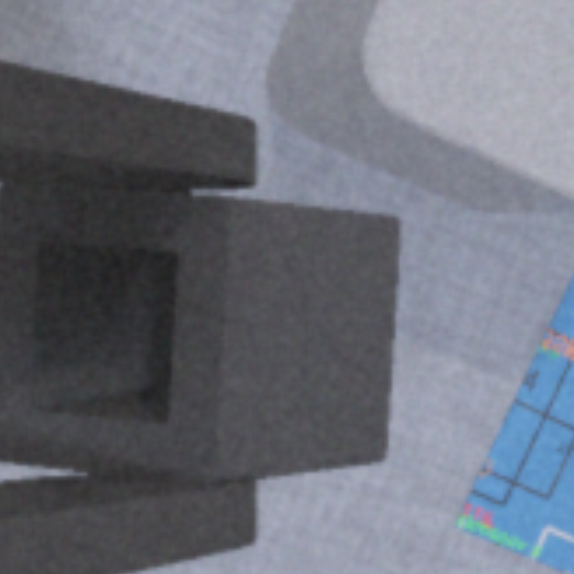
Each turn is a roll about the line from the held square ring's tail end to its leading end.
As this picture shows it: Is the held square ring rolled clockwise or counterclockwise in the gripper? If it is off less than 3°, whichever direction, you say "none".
clockwise

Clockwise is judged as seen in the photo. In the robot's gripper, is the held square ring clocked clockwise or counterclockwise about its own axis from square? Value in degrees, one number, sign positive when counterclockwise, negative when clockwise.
-4
